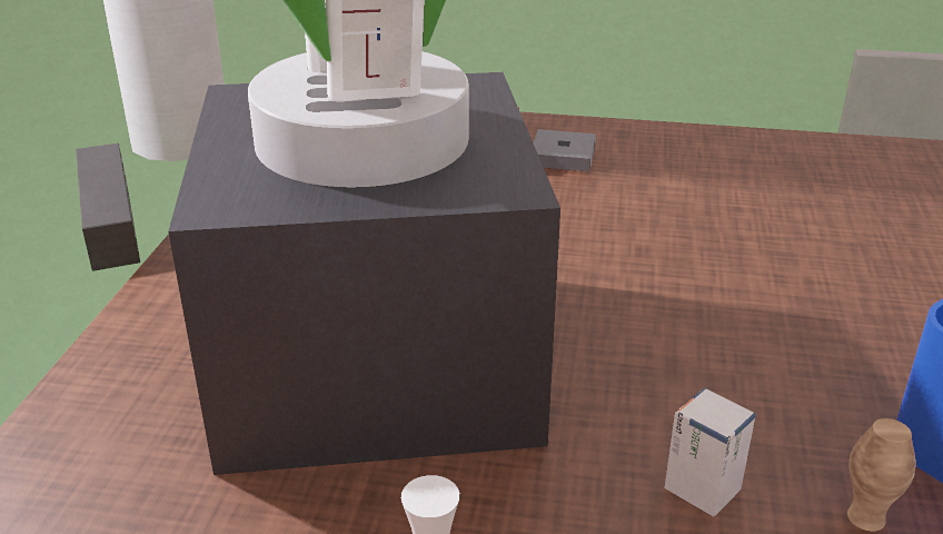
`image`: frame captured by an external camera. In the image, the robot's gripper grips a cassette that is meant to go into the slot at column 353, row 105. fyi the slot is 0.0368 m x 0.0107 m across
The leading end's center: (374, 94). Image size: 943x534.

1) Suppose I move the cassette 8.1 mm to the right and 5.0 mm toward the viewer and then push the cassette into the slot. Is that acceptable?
No. That move goes the wrong way. Swing the cassette's top 3.2° to the left and 6.3° away from the viewer, pivoting on its leading end. Roll it 8.2° clockwise, as seen from its top. Move the cassette 8.1 mm to the left and 5.0 mm toward the viewer. Then slide it straight in.

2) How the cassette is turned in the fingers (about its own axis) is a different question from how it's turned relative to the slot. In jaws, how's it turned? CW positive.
+8.3°

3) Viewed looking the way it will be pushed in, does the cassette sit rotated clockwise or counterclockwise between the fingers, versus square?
clockwise

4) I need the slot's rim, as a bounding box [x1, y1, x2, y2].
[305, 98, 401, 112]

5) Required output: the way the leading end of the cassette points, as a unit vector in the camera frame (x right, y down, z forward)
[-0.07, 0.79, 0.61]

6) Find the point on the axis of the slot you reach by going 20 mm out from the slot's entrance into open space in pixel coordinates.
(350, 54)

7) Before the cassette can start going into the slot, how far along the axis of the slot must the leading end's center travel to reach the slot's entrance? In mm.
2.0 mm

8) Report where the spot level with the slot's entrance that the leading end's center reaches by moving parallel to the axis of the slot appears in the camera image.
(374, 99)
